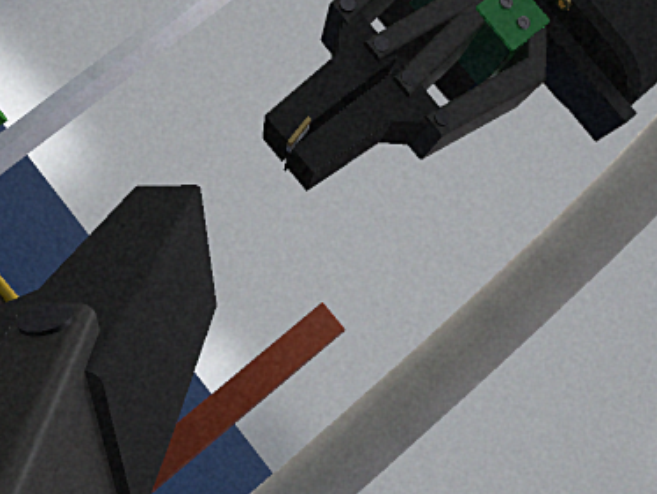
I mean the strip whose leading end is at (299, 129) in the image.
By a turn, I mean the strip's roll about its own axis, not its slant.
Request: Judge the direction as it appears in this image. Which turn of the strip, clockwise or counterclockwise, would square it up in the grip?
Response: Clockwise
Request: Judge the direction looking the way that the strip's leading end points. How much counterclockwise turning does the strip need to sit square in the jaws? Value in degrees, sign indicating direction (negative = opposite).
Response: +13
